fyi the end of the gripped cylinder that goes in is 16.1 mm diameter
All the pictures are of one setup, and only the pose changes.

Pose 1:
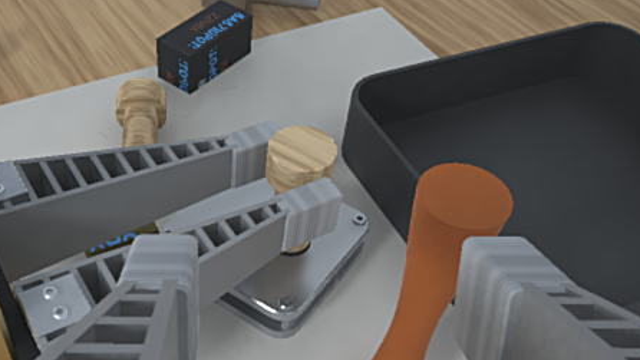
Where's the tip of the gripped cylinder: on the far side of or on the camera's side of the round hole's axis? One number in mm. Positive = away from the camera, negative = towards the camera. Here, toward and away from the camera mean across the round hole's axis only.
0.0

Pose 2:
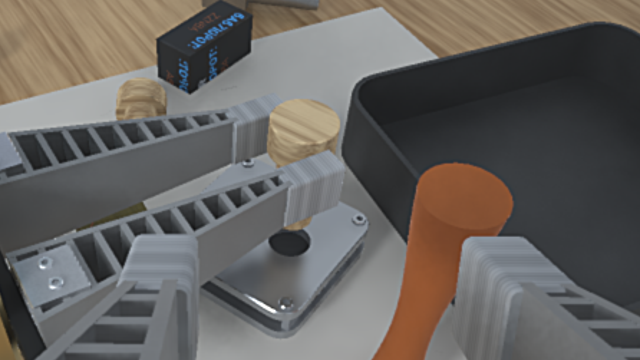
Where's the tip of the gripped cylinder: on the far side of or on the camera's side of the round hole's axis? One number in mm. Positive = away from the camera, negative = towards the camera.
2.8
